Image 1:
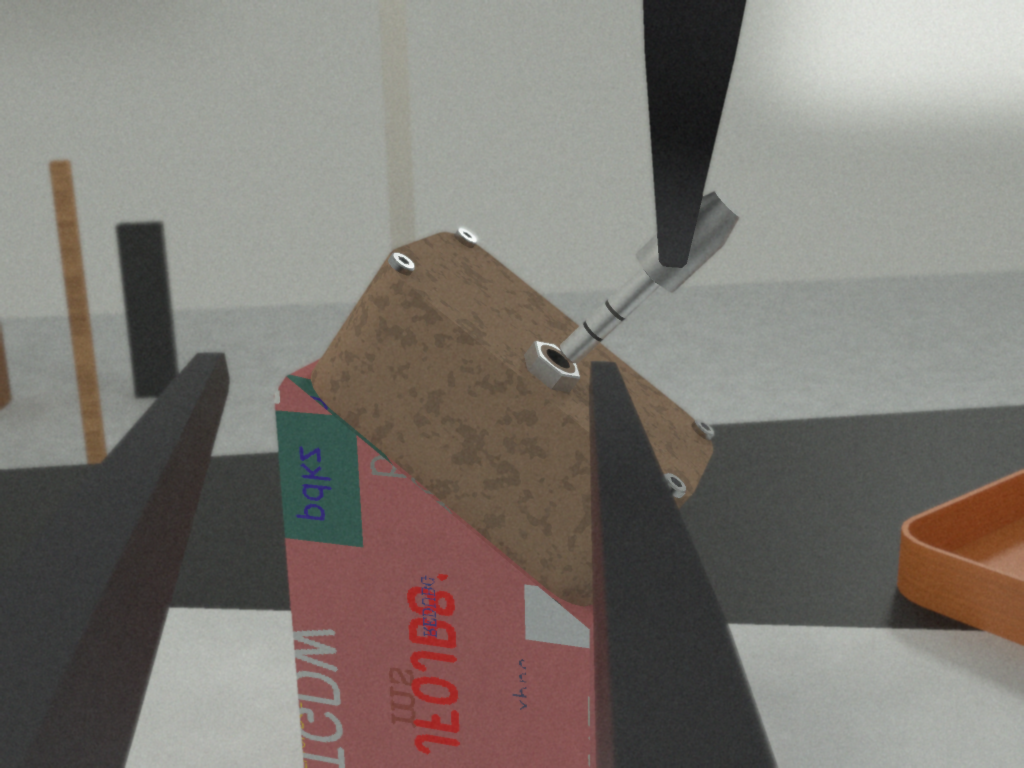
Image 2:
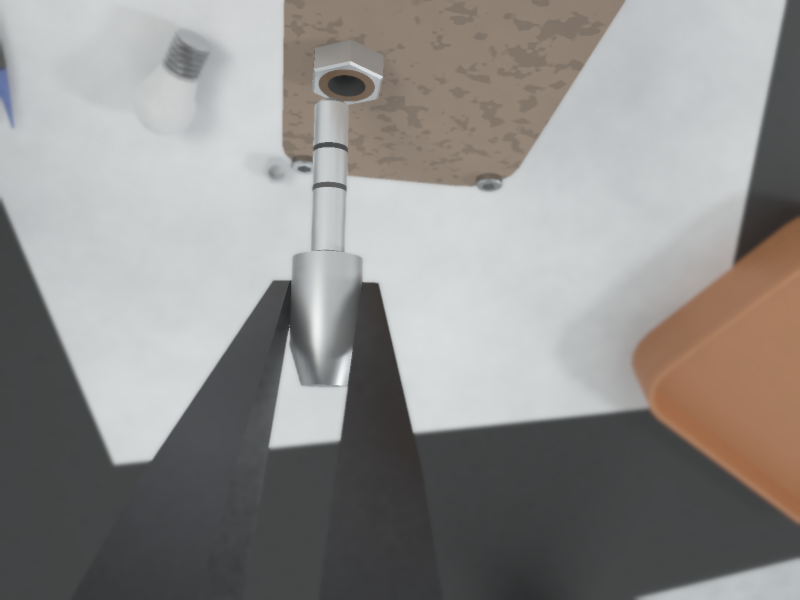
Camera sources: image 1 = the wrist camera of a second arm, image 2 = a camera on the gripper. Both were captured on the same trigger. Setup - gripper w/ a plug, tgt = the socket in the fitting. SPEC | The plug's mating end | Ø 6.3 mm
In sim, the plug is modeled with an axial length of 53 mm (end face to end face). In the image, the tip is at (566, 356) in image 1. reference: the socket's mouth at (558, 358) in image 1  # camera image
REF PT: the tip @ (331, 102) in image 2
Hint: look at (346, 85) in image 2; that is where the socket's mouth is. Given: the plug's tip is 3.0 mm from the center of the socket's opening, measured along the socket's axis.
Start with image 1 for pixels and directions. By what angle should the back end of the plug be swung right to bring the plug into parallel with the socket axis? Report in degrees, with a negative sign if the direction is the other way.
-8
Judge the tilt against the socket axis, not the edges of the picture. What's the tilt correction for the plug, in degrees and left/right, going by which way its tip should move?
8° right
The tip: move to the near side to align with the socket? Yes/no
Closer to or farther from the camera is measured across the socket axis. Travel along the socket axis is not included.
no
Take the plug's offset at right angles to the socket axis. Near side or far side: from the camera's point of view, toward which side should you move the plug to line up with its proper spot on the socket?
Far side
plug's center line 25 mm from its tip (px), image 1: (639, 286)
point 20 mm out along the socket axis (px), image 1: (605, 297)
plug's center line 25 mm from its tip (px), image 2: (328, 232)
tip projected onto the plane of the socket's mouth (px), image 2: (332, 88)
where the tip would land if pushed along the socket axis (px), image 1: (559, 365)
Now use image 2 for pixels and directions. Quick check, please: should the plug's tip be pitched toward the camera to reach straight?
No
